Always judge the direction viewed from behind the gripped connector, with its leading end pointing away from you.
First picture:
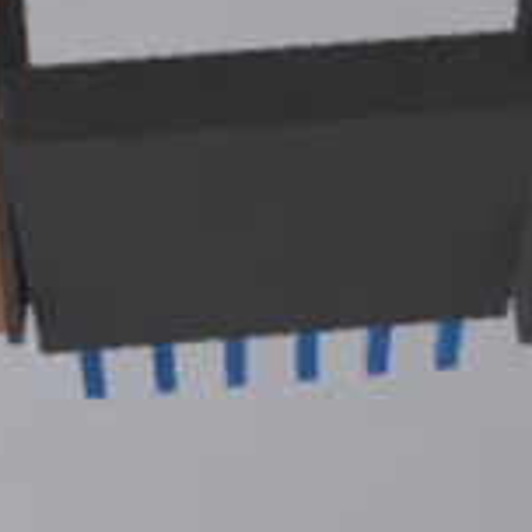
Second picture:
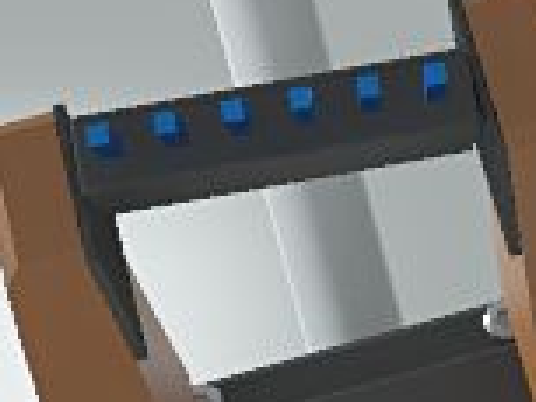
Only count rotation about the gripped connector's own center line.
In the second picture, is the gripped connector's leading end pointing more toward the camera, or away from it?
toward
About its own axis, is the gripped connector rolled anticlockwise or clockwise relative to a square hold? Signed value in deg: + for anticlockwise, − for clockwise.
5
